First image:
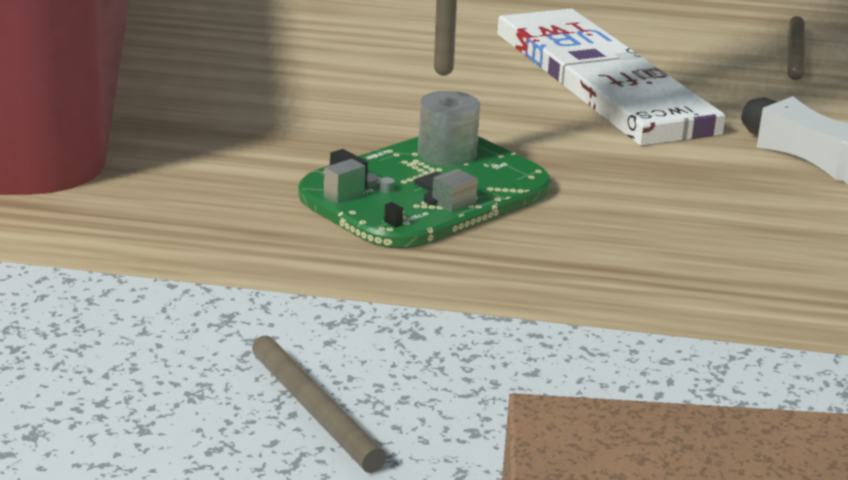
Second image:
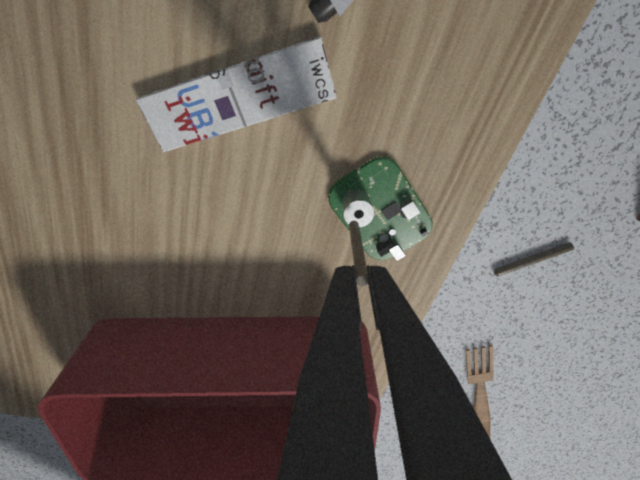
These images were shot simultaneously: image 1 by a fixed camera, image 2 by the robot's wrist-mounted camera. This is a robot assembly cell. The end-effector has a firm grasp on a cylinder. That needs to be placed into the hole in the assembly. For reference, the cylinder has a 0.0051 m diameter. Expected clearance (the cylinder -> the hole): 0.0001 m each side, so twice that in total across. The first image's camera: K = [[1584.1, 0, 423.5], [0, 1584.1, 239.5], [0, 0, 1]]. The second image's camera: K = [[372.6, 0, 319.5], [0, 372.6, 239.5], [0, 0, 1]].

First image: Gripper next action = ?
Shift the cylinder 0.002 m to the right and 0.003 m toward the viewer. Then push it straight in.
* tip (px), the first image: (443, 75)
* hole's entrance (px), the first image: (450, 102)
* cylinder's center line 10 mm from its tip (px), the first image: (445, 36)
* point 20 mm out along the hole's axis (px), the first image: (455, 26)
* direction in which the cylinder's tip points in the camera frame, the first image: [-0.04, 0.89, 0.45]
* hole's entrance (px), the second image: (358, 214)
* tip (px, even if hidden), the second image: (353, 222)
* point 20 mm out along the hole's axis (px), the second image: (363, 234)
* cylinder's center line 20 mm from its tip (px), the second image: (357, 245)
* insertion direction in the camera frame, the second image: [-0.02, -0.52, 0.85]
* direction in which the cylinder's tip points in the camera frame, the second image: [0.00, -0.53, 0.85]
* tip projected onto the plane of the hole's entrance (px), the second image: (352, 217)
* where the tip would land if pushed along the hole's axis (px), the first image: (442, 97)
